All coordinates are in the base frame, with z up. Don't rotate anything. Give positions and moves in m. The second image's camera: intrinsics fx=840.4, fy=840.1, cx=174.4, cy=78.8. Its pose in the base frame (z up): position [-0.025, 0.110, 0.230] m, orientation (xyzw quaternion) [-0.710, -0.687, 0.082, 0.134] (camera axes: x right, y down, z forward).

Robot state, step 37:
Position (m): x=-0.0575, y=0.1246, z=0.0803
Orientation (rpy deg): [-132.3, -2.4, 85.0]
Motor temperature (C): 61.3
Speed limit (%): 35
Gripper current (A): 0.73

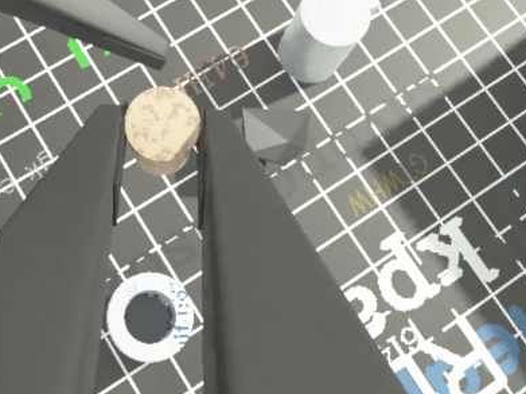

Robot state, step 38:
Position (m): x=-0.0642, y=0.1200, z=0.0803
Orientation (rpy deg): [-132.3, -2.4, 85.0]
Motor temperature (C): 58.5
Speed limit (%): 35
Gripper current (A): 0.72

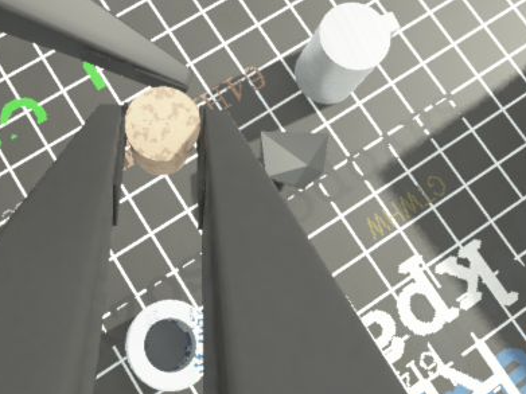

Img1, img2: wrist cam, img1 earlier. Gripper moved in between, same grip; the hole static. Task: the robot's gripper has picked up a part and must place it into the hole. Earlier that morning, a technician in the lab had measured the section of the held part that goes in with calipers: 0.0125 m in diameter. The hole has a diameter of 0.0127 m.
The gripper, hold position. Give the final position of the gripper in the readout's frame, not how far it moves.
x=-0.0642, y=0.1200, z=0.0803
